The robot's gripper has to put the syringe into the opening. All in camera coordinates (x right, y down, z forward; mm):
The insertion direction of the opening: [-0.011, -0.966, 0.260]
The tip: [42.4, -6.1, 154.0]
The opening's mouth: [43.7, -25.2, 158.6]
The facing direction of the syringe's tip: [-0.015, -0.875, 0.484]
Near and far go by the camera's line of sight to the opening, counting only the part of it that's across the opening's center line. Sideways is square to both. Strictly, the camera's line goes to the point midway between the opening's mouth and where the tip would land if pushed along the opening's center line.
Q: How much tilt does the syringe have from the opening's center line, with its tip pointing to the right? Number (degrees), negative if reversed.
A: -4
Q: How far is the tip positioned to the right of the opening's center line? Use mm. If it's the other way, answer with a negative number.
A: -1.5
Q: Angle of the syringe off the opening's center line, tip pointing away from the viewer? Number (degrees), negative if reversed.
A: +13
